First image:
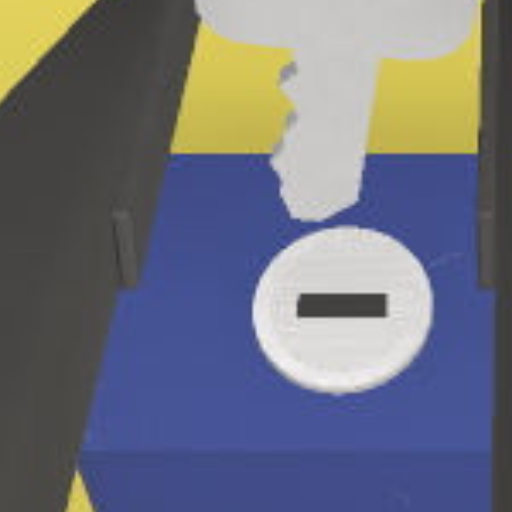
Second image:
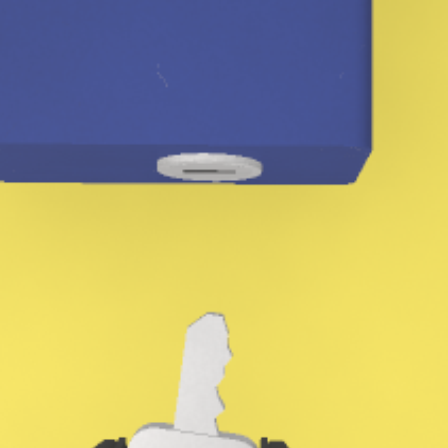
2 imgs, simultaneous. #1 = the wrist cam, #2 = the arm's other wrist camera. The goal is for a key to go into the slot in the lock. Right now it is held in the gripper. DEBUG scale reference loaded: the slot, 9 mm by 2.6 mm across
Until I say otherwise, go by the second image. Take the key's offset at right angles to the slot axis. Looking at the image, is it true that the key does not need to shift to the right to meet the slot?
Yes

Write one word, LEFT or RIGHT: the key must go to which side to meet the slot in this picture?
LEFT

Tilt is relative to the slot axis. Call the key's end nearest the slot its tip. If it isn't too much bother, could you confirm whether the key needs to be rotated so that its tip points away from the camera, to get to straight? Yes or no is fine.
Yes

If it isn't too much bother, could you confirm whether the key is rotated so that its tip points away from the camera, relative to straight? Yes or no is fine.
No

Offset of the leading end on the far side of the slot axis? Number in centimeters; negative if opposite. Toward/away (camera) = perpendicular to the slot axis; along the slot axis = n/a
-0.40

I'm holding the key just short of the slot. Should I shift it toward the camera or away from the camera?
I should shift it away from the camera.

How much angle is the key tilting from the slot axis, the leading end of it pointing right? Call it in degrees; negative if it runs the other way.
8

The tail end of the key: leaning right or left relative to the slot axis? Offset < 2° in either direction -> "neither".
left
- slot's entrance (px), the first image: (342, 305)
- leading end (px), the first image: (307, 211)
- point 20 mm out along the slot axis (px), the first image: (328, 199)
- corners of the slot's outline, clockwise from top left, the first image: (298, 293), (388, 293), (387, 316), (296, 316)
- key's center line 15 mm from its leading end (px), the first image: (323, 90)
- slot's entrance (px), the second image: (209, 171)
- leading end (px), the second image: (215, 313)
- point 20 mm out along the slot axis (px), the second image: (209, 288)
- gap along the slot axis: 2.44 cm
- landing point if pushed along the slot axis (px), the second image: (215, 166)
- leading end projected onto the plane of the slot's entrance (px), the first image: (326, 341)

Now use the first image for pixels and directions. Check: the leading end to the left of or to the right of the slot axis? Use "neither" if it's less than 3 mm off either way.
neither
